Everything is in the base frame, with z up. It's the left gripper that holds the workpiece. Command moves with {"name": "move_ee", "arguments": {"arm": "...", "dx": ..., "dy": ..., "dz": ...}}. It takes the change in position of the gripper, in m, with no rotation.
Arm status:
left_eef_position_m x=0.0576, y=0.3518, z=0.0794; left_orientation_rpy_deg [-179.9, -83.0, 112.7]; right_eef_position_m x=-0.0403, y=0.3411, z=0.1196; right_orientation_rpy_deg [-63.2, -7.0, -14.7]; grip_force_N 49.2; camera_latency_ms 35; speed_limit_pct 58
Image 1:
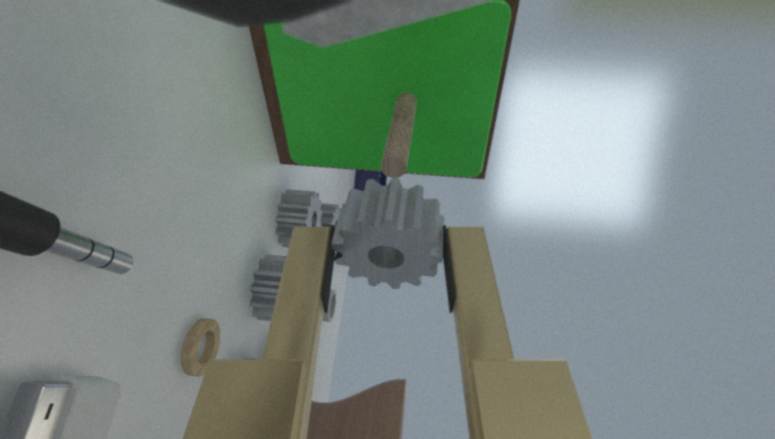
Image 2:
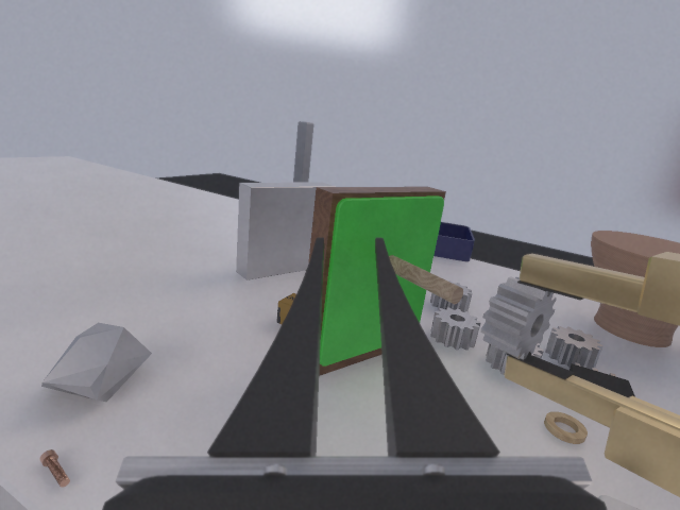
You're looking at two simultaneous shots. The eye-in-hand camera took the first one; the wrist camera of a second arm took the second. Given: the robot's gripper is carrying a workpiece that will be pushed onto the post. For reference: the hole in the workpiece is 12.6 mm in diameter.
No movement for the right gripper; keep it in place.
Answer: {"name": "move_ee", "arguments": {"arm": "right", "dx": 0.0000, "dy": 0.0000, "dz": 0.0000}}
